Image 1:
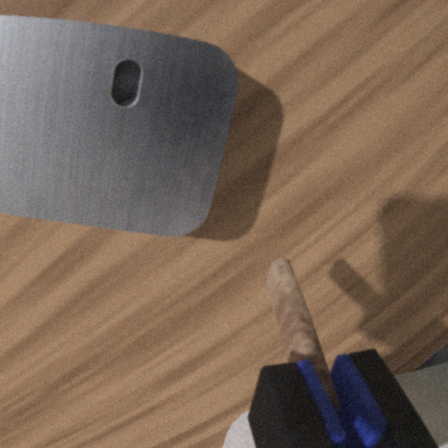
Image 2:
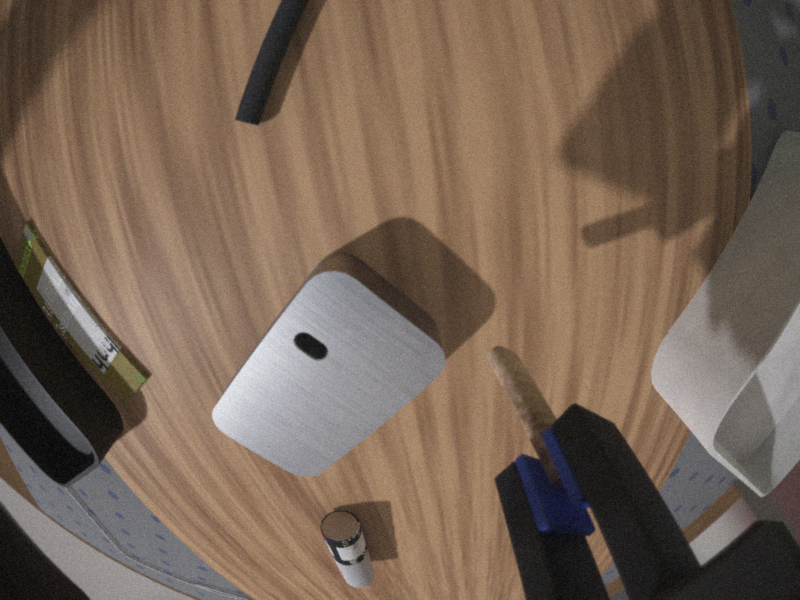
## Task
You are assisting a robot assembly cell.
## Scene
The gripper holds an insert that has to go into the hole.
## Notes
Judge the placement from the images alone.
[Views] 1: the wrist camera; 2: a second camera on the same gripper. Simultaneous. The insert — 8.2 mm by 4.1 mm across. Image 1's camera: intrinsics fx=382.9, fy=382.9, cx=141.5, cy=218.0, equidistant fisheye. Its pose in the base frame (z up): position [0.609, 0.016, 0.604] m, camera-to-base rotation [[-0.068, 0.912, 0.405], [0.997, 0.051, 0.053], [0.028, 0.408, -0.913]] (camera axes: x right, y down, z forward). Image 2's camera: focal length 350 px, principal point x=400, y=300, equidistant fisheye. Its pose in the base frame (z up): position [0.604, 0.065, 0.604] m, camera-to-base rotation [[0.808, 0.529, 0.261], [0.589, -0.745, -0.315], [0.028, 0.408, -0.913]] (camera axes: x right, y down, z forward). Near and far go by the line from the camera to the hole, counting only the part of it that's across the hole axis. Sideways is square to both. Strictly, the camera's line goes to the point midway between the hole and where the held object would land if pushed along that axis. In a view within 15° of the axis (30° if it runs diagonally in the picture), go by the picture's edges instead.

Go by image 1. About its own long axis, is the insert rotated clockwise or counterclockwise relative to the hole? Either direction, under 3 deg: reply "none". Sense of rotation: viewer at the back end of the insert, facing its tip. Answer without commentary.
Counterclockwise
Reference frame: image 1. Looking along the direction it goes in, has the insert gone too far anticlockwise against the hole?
Yes
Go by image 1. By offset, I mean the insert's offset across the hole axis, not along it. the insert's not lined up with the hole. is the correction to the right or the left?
to the left
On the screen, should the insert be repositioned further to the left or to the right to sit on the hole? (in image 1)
It should be repositioned further to the left.
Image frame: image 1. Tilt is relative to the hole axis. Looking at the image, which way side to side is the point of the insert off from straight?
Right
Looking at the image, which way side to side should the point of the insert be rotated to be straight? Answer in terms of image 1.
Left
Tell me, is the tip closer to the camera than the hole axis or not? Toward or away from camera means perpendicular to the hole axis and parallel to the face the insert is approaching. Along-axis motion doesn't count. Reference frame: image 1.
No
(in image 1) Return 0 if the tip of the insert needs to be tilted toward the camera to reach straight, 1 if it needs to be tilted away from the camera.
1
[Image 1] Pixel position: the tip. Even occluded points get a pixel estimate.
x=278, y=273
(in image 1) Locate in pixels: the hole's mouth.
x=126, y=83
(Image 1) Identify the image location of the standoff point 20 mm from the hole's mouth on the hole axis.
x=124, y=92
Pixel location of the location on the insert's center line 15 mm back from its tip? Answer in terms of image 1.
x=298, y=335
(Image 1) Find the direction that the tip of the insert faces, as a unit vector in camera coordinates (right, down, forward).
[0.02, -0.58, 0.81]
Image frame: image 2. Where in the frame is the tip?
x=502, y=356
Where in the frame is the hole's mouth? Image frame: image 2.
x=311, y=346
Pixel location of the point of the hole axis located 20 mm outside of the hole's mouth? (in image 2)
x=293, y=396
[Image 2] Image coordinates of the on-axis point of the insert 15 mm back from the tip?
x=532, y=409
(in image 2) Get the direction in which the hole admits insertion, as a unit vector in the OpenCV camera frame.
[-0.03, -0.41, 0.91]
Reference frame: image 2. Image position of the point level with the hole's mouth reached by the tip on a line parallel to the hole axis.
x=484, y=321
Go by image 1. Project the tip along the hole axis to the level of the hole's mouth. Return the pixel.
x=255, y=236
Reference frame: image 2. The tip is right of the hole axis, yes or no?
Yes
